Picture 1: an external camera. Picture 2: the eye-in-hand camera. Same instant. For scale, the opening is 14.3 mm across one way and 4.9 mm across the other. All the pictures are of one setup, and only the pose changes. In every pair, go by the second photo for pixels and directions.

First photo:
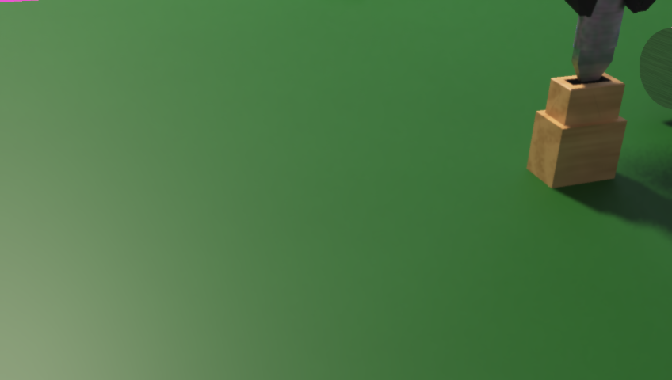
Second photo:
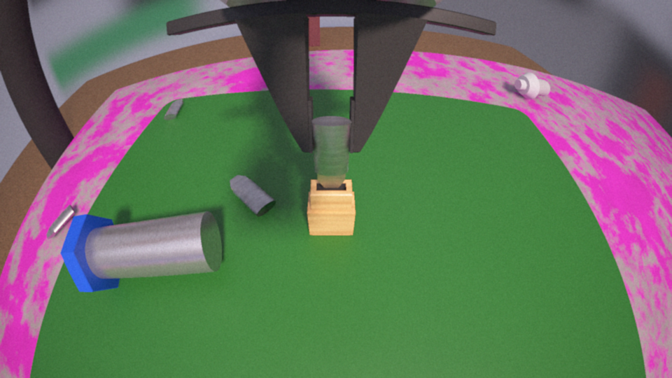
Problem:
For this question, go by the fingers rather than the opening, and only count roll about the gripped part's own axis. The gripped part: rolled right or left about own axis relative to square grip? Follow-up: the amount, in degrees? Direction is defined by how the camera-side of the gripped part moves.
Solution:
0 degrees
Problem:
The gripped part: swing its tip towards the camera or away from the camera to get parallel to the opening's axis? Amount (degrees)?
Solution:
0 degrees
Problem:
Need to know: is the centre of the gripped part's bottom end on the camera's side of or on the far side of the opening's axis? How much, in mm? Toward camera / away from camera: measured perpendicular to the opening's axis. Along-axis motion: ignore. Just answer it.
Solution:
0.0 mm
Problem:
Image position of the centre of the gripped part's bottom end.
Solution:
(331, 186)
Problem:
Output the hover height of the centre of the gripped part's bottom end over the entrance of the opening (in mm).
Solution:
0.2

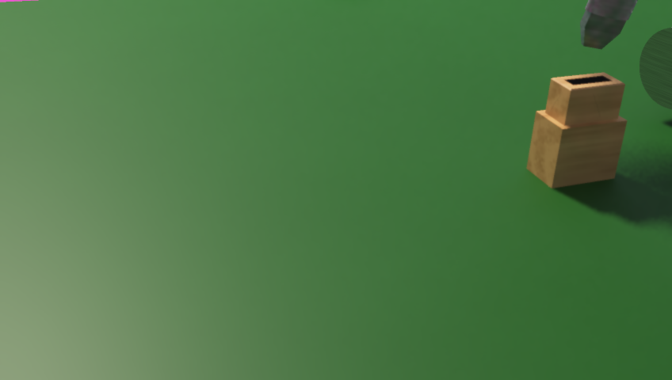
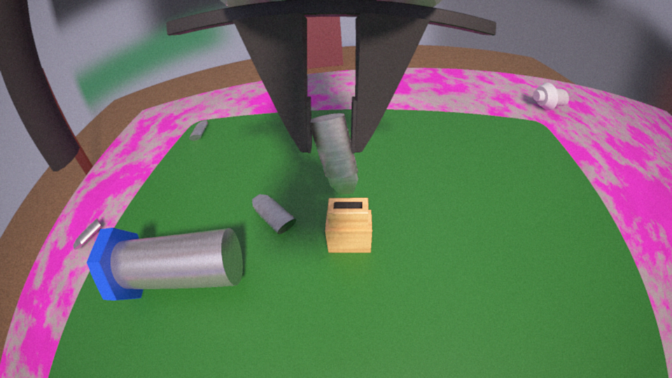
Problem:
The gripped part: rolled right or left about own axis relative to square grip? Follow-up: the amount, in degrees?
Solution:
12 degrees left
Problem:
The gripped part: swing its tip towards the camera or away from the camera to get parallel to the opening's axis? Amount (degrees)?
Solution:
10 degrees away
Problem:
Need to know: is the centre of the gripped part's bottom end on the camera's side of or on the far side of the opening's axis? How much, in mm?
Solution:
1.6 mm to the camera's side
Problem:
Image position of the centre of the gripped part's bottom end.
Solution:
(346, 192)
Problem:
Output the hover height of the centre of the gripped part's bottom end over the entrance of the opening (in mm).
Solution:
10.1
